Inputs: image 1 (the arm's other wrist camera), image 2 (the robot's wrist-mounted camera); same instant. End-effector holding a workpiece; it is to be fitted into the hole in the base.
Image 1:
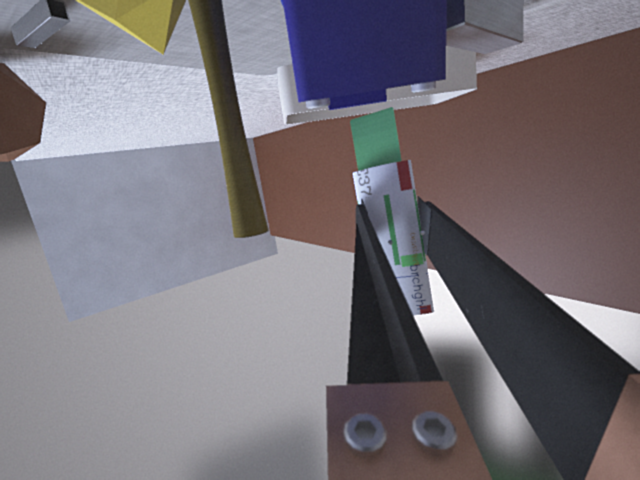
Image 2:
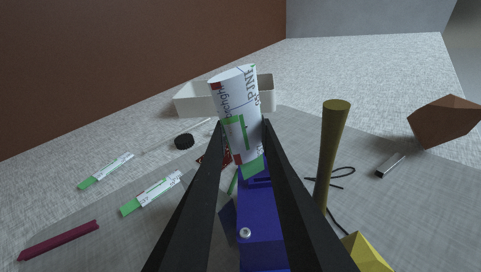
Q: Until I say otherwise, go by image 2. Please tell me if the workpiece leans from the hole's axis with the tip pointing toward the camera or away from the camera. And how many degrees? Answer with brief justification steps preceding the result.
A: If it were straight, the workpiece would be seen about 53° from end-on
It's seen about 34° from end-on
Its back end leans 53 - 34 = 19° toward the camera, so its tip points away from the camera
Final answer: Away, 19 deg
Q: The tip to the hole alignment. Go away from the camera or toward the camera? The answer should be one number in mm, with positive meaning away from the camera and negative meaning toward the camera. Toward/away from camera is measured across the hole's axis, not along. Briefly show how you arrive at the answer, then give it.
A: Image 2: tip at (253, 173), hole at (262, 179)
Image 1: tip at (372, 114), hole at (356, 105)
Let g be the gap along the axis, d the offset away from image 2's camera, and s the offset to the right in image 2
s ≈ -6.4 mm
In image 2 it looks 5.4 mm out along the axis: 0.77 g + 0.63 d + 0.02 s = 5.4
In image 1 it looks 4.2 mm out along the axis: 1.0 g - 0.05 d + 0.01 s = 4.2
Solving: g = 4.4 mm, d = 3.4 mm
Final answer: -3.4
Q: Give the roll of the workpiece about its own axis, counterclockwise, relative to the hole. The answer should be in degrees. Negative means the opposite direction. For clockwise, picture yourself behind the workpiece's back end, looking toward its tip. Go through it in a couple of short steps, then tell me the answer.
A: Across its tip, its midline runs from (244, 178) to (262, 168)
Matched to the hole, that would run from (242, 174) to (263, 171)
So it's rolled about 24° counterclockwise
Final answer: 24
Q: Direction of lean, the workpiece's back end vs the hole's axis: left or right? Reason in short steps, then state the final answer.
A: Tip at (253, 173)
50 mm back along its center line: (243, 128)
If it were straight, that would be at (245, 114)
The difference has a component of 2.9 px left
At about 1.54 px/mm, that's 2.9 / 1.54 = 1.9 mm
Its back end leans asin(1.9 / 50) = 2° that way, so its tip points right
Final answer: Left
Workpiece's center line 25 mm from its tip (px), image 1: (381, 173)
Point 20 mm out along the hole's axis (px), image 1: (361, 155)
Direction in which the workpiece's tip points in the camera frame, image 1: [-0.18, -0.98, -0.07]
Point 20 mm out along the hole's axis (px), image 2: (259, 158)
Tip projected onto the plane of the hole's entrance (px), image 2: (253, 177)
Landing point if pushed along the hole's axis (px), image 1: (371, 103)
